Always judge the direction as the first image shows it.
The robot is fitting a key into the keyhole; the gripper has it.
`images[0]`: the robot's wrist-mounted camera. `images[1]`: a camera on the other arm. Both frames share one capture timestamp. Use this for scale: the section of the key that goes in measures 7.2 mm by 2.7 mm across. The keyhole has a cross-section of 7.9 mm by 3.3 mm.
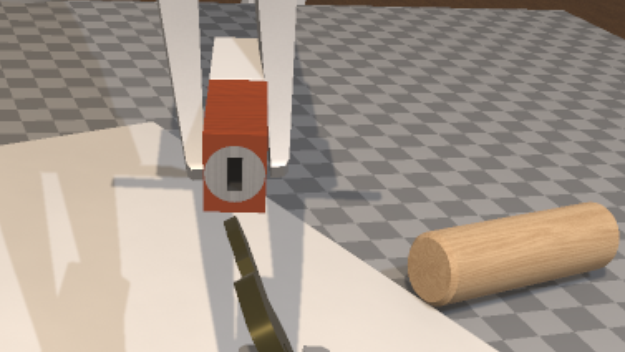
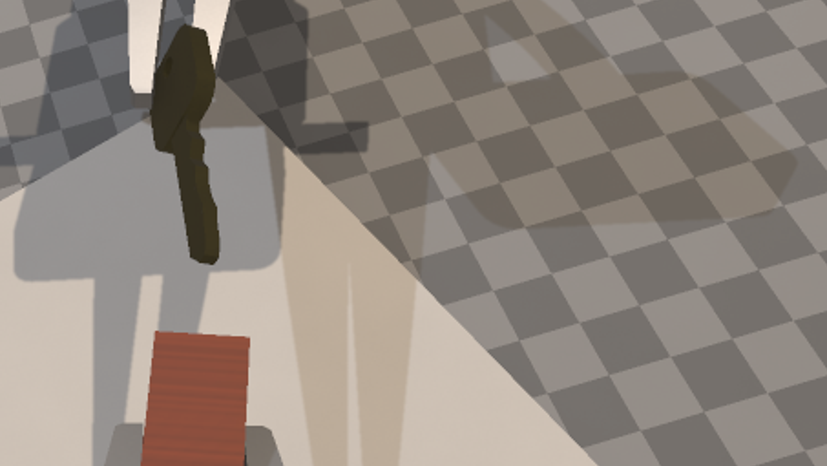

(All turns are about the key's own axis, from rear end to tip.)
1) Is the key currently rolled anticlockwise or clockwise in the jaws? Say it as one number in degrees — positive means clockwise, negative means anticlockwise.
-24
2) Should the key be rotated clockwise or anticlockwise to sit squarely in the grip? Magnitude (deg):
clockwise, 24°
